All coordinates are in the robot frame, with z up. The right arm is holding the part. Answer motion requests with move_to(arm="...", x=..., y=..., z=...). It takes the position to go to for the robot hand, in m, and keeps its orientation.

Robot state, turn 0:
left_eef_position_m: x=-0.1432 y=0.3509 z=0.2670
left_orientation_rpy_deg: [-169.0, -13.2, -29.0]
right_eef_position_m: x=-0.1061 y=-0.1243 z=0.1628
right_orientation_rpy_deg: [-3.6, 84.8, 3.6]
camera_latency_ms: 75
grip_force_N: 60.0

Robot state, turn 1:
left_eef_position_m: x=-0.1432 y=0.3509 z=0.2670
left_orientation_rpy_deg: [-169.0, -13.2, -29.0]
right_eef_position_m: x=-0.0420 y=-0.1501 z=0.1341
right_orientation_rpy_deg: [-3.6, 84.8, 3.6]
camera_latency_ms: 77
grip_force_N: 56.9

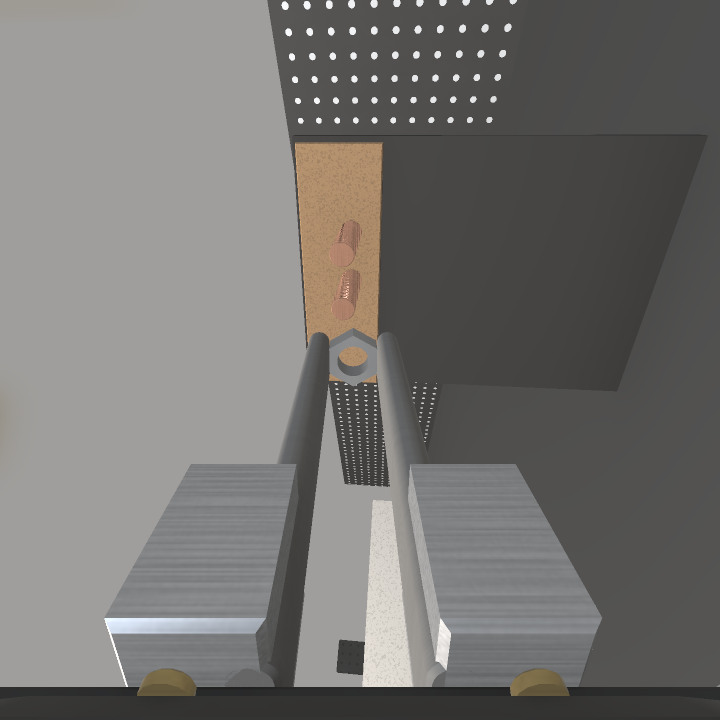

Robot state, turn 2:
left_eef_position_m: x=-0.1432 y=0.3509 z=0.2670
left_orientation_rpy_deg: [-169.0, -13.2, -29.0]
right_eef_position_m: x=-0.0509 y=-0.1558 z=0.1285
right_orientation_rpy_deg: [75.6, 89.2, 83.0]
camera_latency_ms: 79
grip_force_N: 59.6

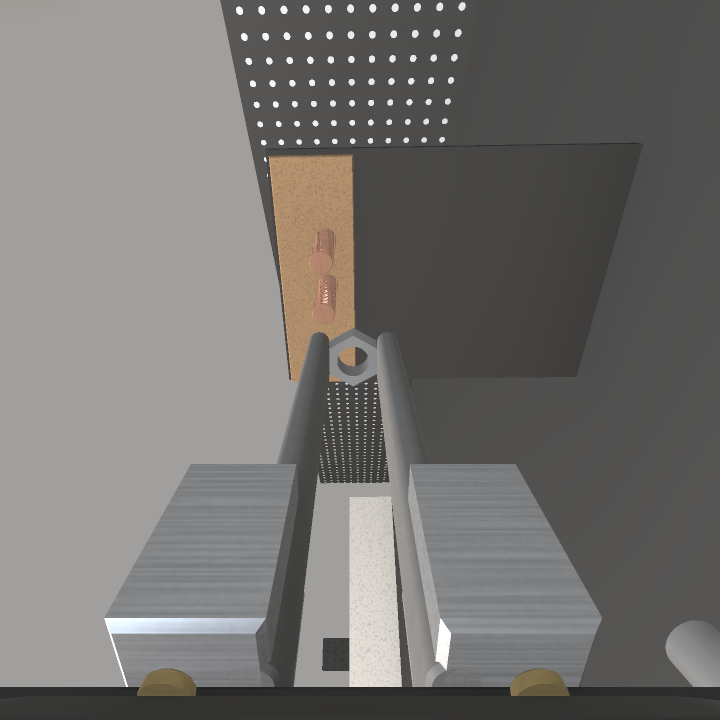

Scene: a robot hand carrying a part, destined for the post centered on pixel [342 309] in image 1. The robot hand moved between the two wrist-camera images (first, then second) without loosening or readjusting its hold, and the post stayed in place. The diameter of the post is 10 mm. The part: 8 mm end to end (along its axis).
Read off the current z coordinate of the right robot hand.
0.1285 m
